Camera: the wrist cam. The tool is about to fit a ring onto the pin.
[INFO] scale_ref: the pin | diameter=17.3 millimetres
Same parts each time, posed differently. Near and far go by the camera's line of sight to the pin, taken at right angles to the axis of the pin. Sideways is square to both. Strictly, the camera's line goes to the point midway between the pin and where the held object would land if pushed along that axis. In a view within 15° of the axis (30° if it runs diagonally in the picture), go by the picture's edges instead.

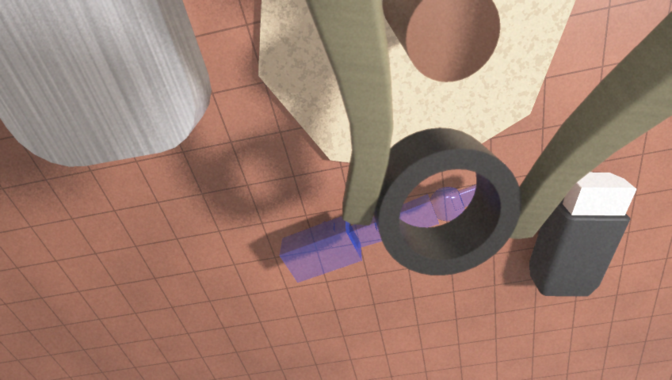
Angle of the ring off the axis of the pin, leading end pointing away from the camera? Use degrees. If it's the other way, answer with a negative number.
2
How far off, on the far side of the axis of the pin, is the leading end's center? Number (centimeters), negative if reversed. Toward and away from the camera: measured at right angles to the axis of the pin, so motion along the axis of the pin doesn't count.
2.45
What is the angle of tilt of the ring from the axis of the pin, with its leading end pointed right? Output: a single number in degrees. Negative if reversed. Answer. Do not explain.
-6
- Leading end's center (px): [431, 188]

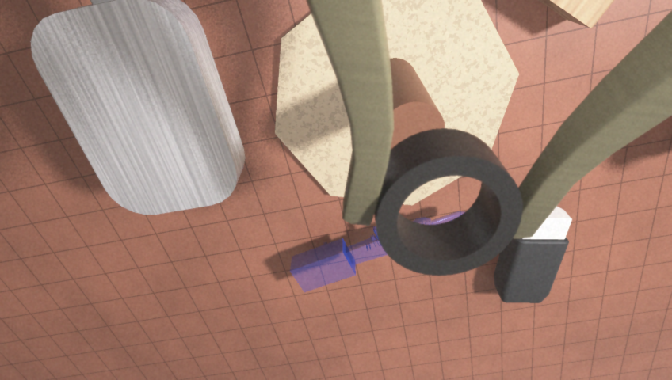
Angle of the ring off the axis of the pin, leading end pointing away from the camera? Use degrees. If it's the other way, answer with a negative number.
0
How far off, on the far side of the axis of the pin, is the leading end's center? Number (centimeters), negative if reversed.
0.00
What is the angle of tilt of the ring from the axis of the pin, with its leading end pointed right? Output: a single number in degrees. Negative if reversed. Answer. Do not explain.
0
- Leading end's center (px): [435, 187]

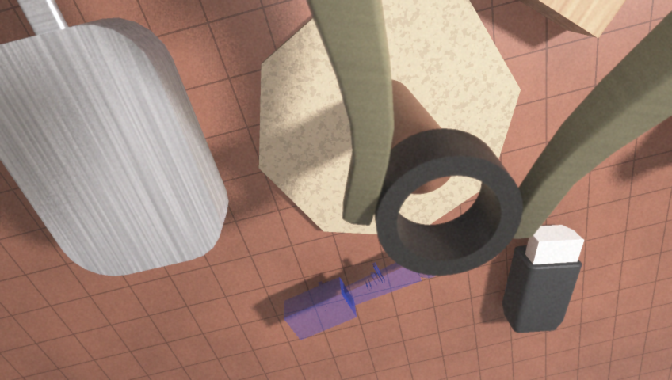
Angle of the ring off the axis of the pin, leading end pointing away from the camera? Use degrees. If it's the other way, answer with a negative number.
0
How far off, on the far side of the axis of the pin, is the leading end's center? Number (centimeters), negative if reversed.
-0.02
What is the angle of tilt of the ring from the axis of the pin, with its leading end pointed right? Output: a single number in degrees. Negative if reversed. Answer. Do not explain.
5
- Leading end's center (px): [435, 187]

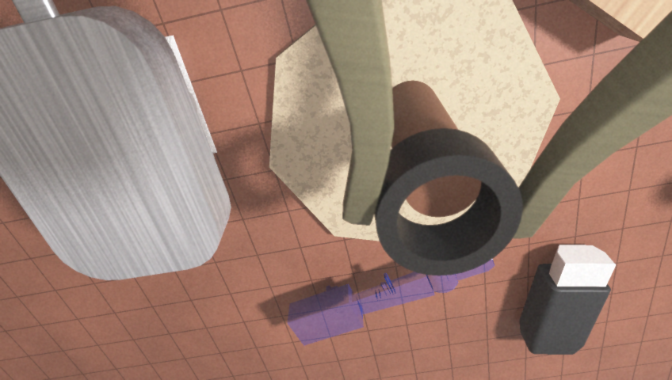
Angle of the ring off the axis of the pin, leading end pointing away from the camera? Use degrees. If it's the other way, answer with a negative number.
0
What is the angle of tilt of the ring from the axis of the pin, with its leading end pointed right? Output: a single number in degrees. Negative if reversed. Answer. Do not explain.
0
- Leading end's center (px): [435, 187]

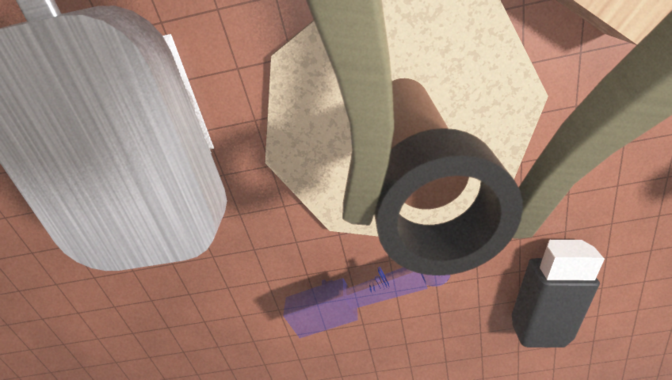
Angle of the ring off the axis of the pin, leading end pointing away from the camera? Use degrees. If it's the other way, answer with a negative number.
-1
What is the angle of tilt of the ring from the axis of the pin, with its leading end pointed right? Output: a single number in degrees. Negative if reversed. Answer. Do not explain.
-1
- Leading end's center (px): [434, 187]

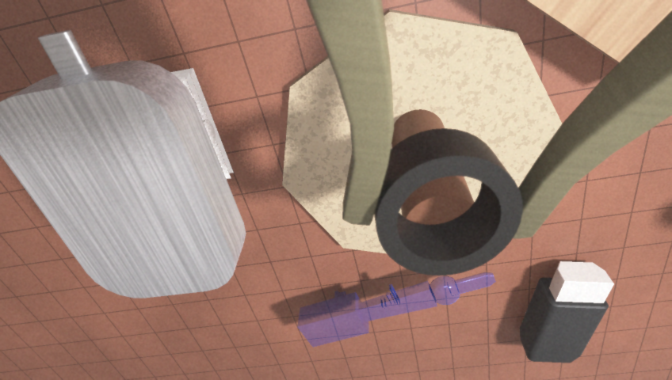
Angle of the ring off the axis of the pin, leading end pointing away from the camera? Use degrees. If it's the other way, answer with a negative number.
2
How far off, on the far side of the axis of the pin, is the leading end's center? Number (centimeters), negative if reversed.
-1.17
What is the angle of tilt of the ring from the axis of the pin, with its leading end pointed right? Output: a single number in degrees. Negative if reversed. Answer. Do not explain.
-3
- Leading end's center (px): [435, 187]

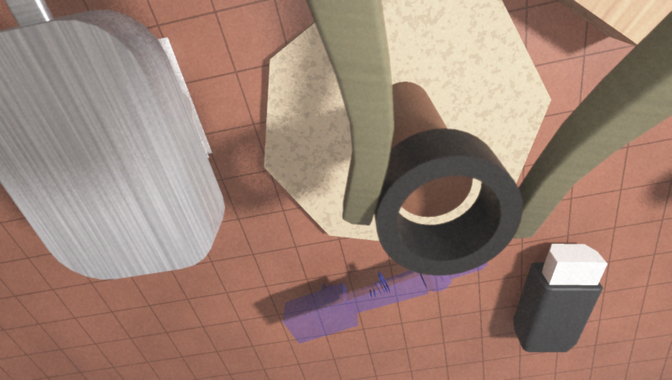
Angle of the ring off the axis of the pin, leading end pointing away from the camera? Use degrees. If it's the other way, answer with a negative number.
0
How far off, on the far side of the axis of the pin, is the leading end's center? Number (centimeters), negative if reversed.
-0.04
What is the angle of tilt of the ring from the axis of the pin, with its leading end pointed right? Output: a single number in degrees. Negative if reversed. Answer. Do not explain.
0
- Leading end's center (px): [435, 187]

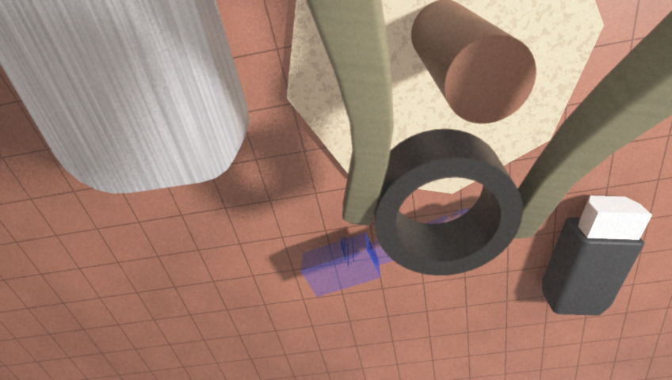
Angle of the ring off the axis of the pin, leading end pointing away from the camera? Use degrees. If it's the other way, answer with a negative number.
0
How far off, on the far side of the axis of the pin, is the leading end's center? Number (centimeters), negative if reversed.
1.31
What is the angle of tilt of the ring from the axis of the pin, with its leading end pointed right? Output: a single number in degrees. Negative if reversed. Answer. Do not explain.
1
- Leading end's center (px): [436, 187]
